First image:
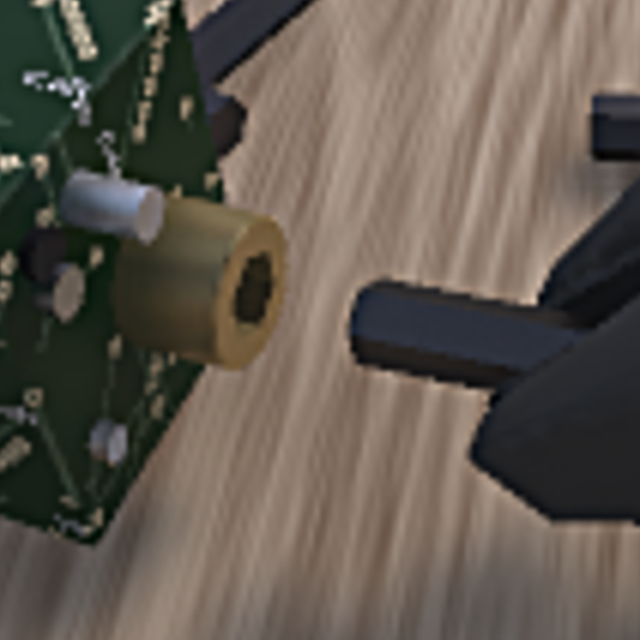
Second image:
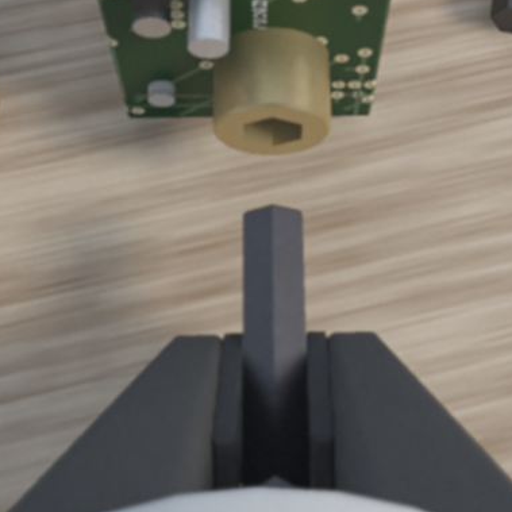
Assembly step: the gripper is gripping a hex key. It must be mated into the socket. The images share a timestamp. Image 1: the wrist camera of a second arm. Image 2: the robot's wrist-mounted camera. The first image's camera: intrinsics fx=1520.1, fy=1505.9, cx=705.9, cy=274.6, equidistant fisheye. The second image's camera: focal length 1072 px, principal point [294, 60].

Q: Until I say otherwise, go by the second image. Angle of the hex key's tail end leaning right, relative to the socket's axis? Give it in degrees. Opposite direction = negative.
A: +0.1
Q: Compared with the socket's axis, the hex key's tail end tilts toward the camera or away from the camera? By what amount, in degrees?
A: toward, 2.9°
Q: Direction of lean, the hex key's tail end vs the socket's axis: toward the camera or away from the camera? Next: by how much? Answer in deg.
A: toward, 2.9°
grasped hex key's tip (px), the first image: [363, 319]
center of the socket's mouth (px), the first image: [253, 294]
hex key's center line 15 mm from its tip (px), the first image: [508, 348]
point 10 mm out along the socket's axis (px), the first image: [344, 315]
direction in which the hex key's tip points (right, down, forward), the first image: [-0.97, -0.17, 0.18]
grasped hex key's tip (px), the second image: [273, 216]
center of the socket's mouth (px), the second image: [272, 132]
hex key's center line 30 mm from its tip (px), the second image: [276, 458]
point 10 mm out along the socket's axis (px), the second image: [272, 201]
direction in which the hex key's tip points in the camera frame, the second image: [-0.02, -0.85, 0.53]
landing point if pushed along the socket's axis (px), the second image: [272, 132]
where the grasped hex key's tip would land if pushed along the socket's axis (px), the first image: [253, 293]
